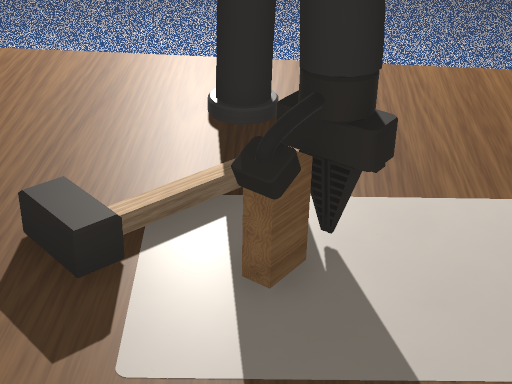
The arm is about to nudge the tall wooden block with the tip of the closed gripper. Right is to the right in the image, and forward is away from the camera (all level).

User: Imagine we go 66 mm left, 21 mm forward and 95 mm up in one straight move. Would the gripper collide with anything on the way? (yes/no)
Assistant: no
